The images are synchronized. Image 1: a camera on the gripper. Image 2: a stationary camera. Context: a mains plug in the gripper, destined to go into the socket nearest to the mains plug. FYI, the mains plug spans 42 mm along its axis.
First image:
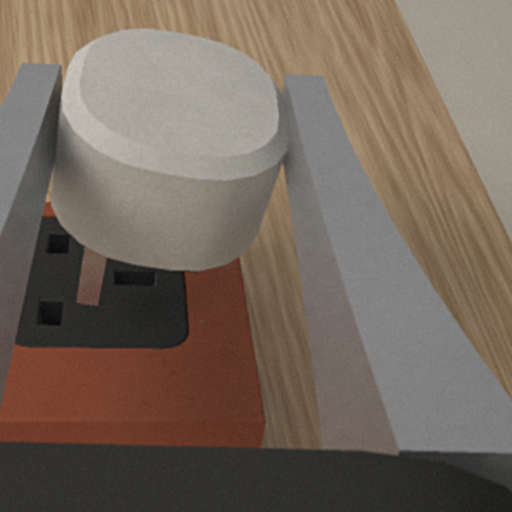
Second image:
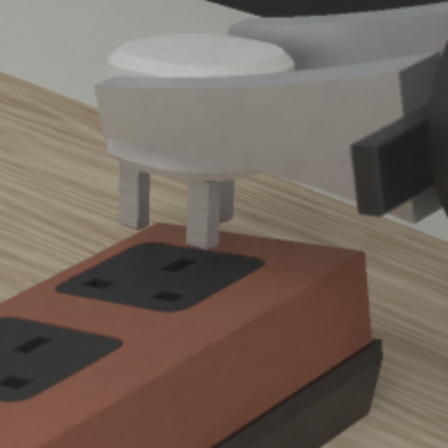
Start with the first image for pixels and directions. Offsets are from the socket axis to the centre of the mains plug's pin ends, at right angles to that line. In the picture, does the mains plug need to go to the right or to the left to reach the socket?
It needs to go to the left.
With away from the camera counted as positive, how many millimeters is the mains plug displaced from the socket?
-6 mm
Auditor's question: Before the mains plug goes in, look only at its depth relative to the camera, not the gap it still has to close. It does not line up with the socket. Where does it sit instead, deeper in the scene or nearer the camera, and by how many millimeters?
Nearer the camera, 6 mm
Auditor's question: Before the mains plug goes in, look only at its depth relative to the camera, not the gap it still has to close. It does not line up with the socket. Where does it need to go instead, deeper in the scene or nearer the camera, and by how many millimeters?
Deeper in the scene, 6 mm
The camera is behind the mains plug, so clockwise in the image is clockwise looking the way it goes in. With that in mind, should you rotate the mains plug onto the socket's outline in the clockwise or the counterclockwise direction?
Rotate it in the counterclockwise direction.
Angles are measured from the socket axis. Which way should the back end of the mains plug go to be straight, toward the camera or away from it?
Away from the camera, by 6°.
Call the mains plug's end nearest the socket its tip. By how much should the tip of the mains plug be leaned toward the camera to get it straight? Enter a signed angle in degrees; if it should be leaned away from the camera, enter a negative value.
6°
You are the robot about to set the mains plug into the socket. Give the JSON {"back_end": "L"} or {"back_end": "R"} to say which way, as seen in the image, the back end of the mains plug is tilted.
{"back_end": "R"}
